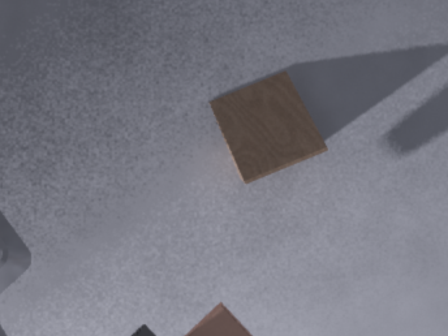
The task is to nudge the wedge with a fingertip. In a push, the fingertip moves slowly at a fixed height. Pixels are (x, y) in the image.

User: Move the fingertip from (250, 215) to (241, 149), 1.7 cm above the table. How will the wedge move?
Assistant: It slides, and turns clockwise by about 40° (seen from above).
